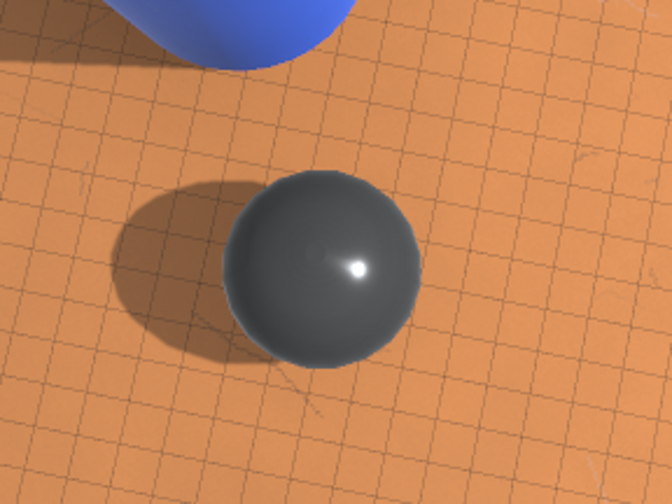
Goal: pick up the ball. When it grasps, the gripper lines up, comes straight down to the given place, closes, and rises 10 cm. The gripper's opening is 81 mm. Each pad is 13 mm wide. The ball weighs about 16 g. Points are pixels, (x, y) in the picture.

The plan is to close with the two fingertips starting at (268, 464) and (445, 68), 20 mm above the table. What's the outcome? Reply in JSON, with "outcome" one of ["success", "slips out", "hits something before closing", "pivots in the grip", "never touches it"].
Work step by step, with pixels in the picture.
Way in: clear.
The fingers overlap it by 17 mm from their tips.
Width at the pads: 36 mm
Once gripped, the pads press on it about 10° from head-on.
Weight: about 16 g
Center of mass: (322, 270), 6 mm horizontally from the middle of where it's gripped
The pads can hold that.
Answer: {"outcome": "success"}
